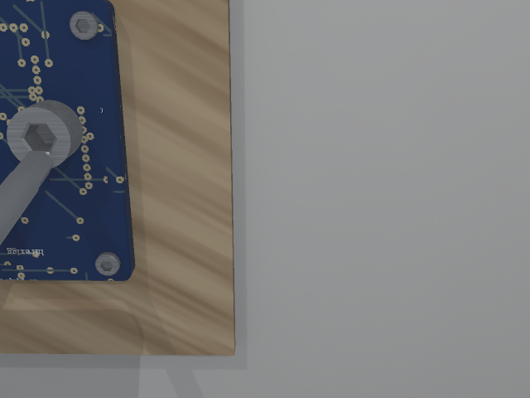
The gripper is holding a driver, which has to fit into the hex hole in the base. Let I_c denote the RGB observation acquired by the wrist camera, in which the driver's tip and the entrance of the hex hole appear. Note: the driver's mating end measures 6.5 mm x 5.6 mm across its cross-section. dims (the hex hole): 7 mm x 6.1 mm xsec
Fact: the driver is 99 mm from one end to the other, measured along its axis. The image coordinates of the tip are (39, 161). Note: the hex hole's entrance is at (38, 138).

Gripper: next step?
Tilt the driver's back end 11° up in the image, pivoting on its tip. Shift the driver 5 mm up in the image. Then push it straight in.
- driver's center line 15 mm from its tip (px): (14, 195)
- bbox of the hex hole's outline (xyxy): [23, 125, 53, 152]
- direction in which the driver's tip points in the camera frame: [0.01, -0.51, 0.86]
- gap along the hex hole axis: 1 mm
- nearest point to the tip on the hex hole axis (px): (37, 139)
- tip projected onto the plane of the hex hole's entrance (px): (40, 160)
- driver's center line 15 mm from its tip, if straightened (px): (11, 182)
